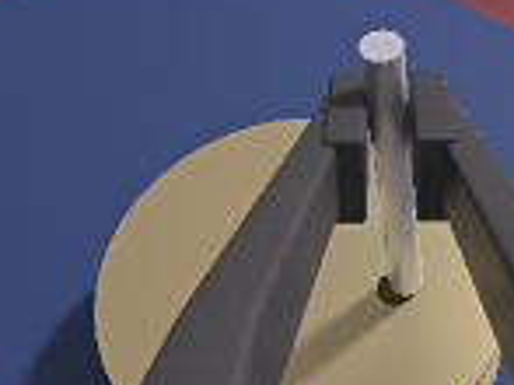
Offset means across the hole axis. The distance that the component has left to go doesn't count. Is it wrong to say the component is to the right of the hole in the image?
No
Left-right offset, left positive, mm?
-3 mm
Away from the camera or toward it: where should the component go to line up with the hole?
Toward it
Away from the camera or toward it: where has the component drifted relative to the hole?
Away from it
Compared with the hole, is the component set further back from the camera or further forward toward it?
Further back
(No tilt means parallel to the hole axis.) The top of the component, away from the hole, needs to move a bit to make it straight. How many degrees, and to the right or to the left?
3° to the right
